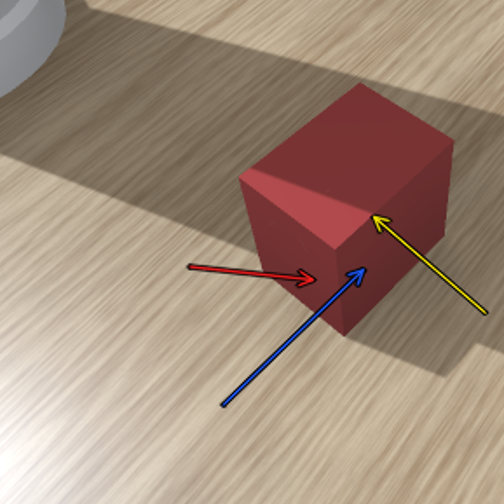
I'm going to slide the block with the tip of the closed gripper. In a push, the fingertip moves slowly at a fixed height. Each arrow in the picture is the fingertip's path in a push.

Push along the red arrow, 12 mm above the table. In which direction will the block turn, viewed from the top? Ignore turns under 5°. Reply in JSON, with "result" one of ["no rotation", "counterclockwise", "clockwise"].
{"result": "counterclockwise"}
